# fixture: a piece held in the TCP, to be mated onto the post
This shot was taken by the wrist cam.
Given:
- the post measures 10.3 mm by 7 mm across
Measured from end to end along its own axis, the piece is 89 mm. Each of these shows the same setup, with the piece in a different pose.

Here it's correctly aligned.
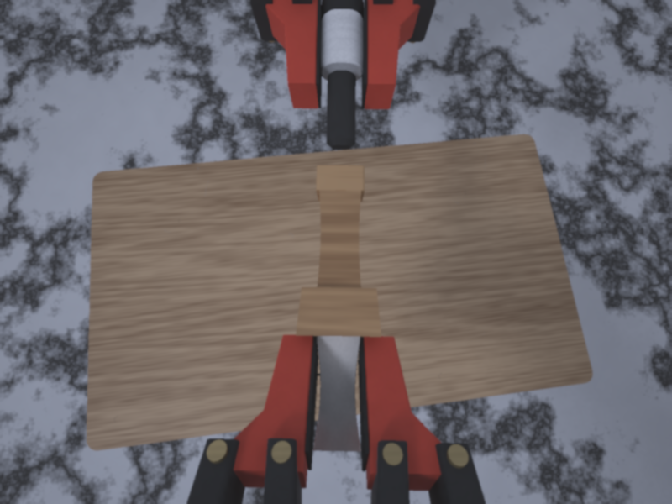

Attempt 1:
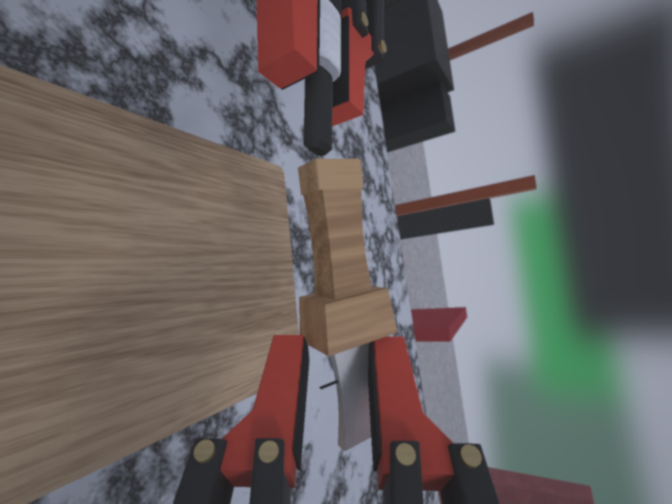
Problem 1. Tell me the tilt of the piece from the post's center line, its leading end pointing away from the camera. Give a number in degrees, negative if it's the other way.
-14

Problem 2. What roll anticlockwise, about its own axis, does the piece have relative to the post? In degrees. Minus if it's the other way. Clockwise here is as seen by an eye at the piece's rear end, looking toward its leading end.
24

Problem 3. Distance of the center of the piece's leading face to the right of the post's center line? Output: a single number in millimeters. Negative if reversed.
3.4

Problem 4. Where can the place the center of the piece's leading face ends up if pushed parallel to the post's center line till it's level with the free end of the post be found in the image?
(328, 147)

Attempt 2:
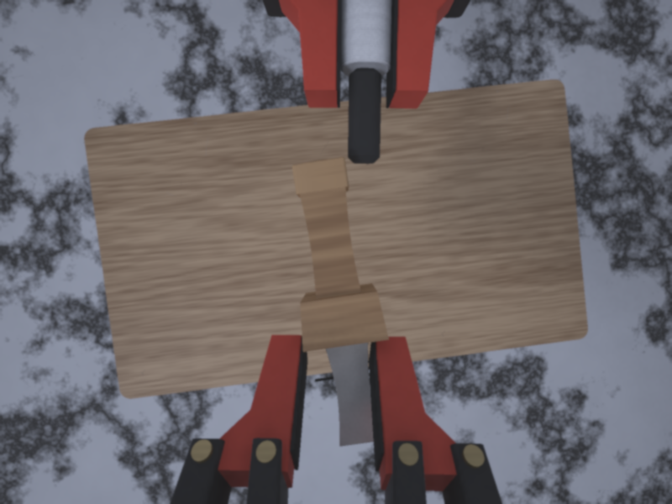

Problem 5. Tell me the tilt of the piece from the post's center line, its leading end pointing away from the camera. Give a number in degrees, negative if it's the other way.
1

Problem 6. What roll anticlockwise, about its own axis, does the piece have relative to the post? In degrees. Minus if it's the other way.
0

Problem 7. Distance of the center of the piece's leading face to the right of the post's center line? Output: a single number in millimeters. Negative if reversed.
-14.0

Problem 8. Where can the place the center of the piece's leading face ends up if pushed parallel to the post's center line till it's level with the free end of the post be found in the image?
(319, 160)

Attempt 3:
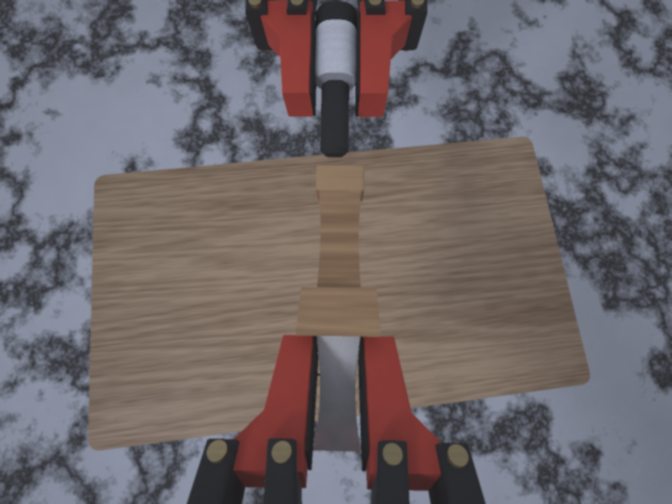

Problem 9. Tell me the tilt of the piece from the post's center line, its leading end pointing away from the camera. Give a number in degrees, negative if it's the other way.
0

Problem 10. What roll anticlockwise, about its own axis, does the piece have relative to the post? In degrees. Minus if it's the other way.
0

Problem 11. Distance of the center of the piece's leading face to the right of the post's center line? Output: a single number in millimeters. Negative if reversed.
2.3

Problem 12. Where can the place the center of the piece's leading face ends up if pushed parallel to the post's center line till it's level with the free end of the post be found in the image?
(340, 151)
